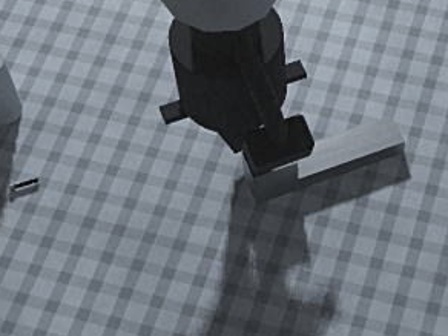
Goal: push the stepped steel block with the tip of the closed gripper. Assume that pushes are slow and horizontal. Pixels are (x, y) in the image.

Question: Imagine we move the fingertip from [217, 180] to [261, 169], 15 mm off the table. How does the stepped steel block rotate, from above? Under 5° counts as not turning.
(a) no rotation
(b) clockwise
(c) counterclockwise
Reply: a
